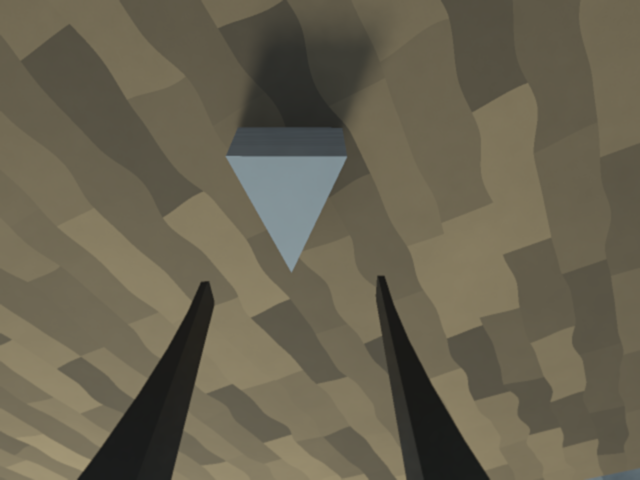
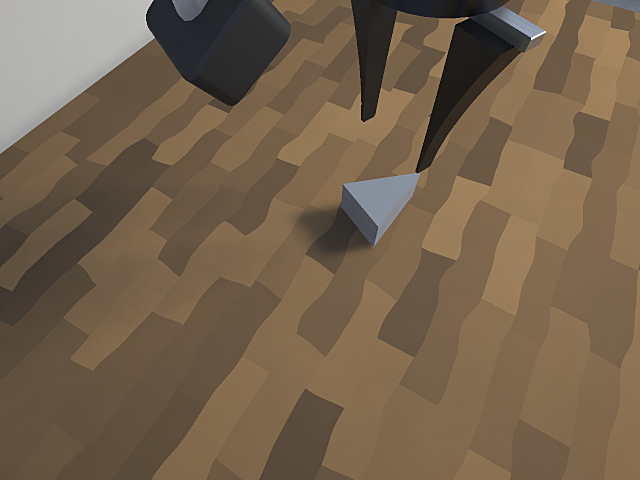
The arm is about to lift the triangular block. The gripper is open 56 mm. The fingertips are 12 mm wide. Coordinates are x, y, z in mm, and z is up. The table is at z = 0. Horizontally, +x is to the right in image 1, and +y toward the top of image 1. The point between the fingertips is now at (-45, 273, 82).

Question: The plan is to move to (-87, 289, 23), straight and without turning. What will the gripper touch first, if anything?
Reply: The triangular block

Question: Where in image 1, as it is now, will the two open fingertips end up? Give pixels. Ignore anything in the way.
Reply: (137, 172) and (265, 168)
